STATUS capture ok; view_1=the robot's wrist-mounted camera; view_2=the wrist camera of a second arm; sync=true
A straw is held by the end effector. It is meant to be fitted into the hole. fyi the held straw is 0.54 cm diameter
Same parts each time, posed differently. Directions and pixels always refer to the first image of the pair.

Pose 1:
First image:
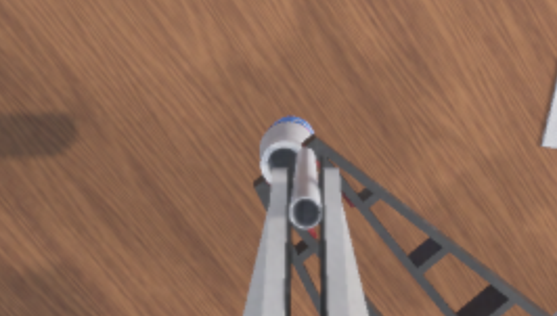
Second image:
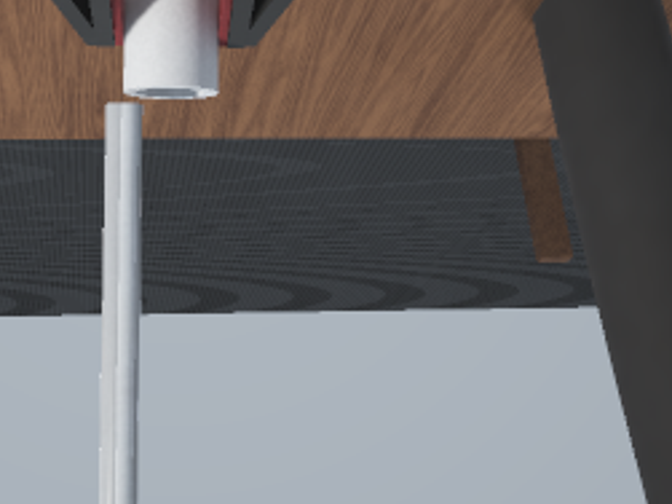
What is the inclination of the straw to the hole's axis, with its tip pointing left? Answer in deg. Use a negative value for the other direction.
0
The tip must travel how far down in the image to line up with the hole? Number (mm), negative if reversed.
3
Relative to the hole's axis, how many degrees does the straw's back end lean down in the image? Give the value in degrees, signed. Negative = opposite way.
0
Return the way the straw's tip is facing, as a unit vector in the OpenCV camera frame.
[0.00, 0.06, 1.00]
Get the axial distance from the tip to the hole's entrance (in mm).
2 mm

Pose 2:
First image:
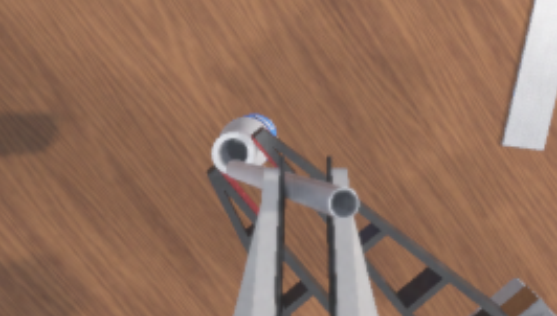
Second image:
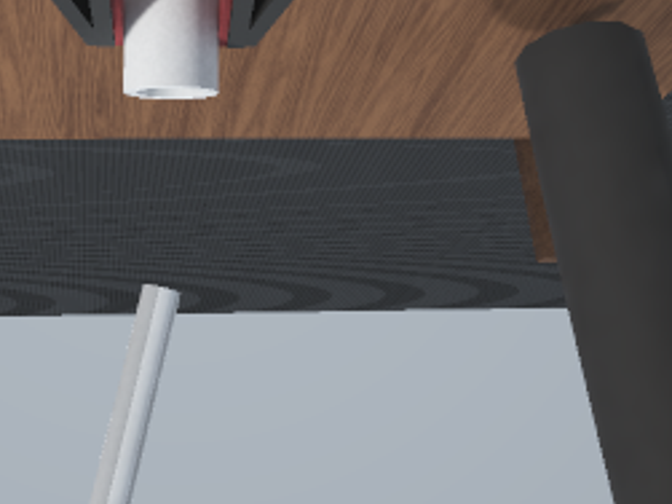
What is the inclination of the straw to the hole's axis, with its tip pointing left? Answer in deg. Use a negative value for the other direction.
15
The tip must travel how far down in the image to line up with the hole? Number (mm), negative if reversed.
-2
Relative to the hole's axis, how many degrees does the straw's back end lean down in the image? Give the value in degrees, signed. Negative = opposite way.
-2
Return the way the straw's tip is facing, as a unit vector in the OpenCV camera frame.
[-0.26, 0.10, 0.96]
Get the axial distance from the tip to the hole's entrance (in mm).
29 mm

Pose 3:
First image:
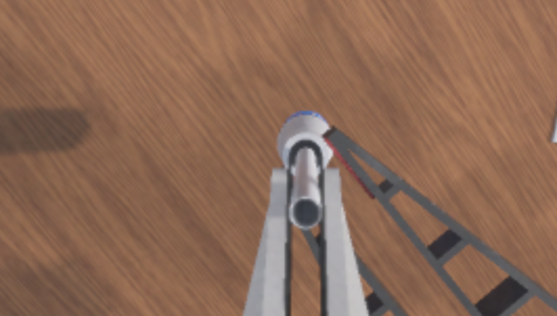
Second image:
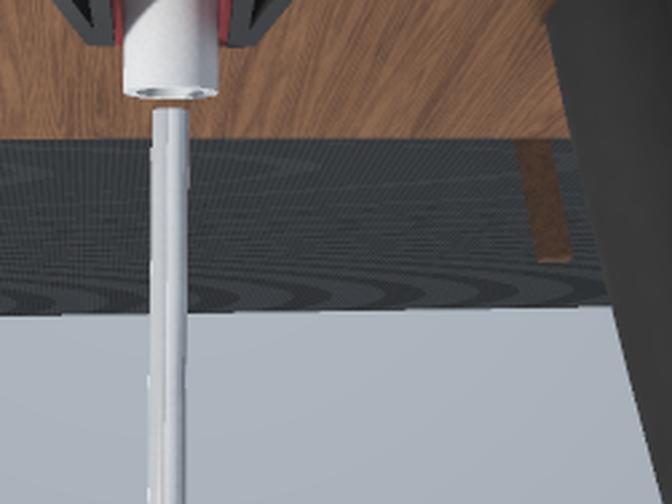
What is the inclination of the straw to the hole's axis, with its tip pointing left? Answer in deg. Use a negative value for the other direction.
0
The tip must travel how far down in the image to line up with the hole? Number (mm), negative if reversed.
0
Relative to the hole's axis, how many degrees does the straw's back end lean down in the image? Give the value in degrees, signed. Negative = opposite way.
0
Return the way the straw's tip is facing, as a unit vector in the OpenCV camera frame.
[0.00, 0.06, 1.00]
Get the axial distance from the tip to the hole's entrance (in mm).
3 mm

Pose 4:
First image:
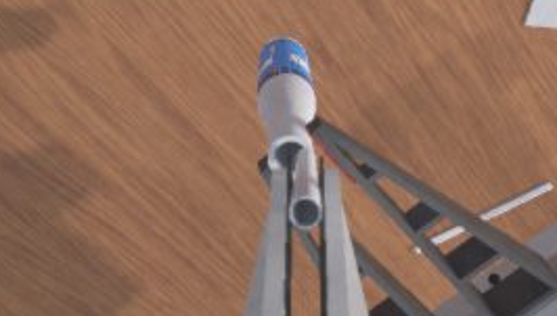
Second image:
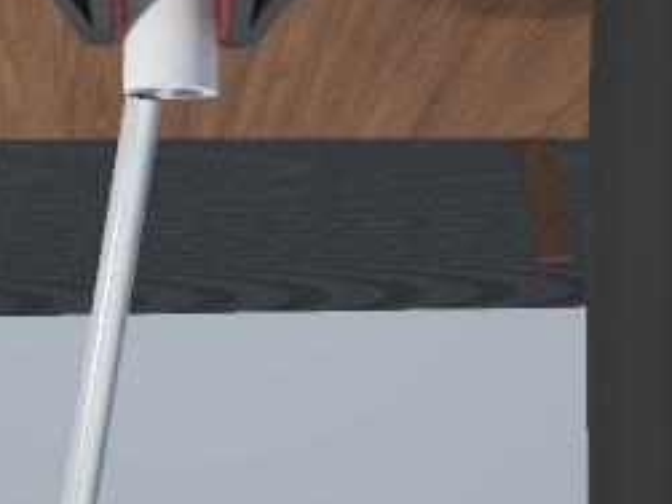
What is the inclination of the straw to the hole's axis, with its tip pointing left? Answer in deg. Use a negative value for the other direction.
-1
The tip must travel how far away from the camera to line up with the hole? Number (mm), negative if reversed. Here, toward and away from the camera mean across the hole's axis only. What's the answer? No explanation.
0
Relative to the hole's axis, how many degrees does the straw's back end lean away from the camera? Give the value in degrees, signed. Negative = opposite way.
-18
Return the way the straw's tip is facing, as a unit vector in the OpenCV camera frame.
[0.00, 0.06, 1.00]
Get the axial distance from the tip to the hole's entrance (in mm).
1 mm
